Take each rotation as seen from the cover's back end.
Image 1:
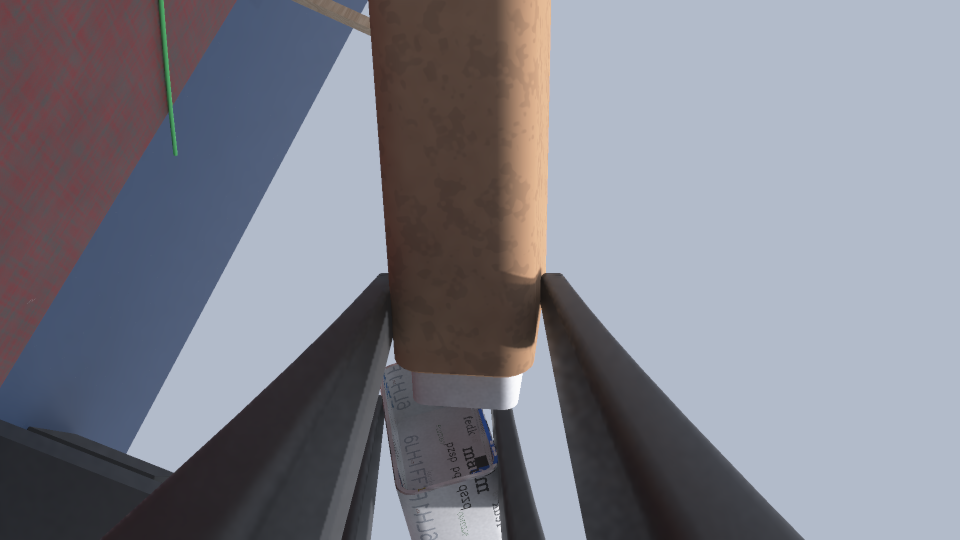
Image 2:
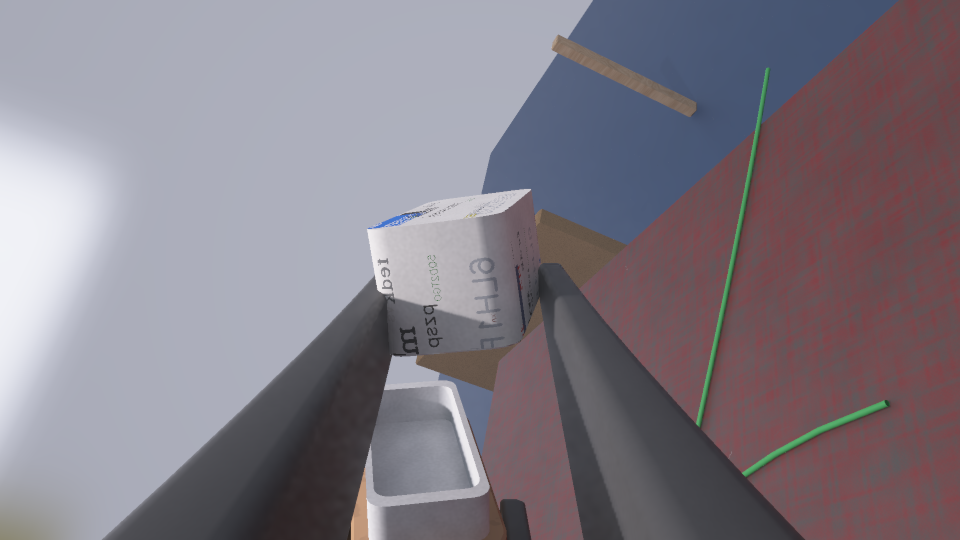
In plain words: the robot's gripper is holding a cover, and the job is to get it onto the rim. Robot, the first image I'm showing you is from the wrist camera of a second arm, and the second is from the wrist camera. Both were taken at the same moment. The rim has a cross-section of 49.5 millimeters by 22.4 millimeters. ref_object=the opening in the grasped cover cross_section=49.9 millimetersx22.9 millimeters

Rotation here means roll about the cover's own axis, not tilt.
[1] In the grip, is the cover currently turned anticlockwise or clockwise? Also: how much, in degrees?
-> clockwise, 10°
